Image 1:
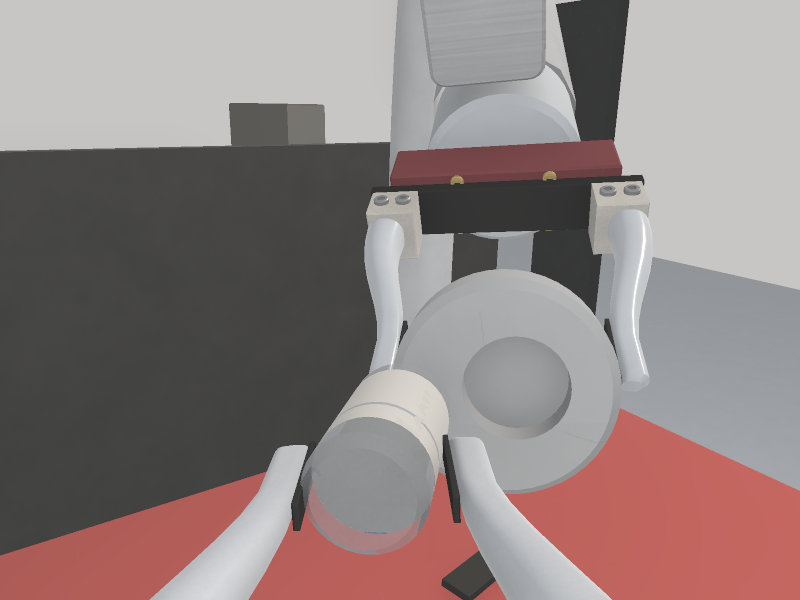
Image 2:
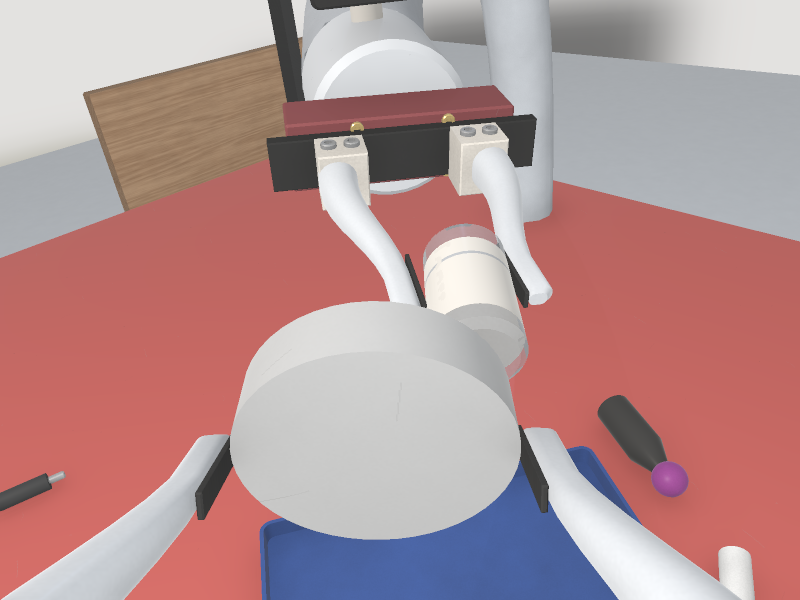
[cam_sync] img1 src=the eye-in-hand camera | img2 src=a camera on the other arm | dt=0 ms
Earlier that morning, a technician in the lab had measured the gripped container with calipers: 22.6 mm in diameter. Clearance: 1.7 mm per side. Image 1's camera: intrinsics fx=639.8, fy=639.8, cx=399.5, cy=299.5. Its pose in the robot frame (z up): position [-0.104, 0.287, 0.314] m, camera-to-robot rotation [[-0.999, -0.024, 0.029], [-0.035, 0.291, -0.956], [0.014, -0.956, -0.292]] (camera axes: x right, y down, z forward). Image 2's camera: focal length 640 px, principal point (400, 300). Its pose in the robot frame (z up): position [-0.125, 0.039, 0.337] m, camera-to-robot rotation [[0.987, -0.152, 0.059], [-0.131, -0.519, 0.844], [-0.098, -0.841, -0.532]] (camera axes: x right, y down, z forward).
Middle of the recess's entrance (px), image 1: (516, 388)
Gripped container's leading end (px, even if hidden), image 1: (402, 408)
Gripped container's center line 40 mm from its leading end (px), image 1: (365, 491)
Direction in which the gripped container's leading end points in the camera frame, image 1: [0.16, -0.19, 0.97]
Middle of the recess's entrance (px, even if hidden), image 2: (363, 394)
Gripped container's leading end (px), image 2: (480, 360)
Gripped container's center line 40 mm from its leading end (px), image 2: (464, 260)
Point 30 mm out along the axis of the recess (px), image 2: (367, 307)
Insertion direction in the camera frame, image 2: [0.01, 0.61, -0.79]
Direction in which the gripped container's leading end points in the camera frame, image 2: [0.01, 0.61, -0.79]
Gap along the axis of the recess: 11.0 mm
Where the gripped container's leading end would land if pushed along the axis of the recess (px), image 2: (485, 395)
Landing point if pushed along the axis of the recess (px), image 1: (409, 392)
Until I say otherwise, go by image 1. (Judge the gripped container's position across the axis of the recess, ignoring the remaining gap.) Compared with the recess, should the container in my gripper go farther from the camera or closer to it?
It should go closer to the camera.
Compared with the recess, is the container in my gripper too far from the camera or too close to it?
It's too far from the camera.
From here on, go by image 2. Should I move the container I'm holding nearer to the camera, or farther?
I should move it nearer.
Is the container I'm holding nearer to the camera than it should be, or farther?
It's farther than it should be.
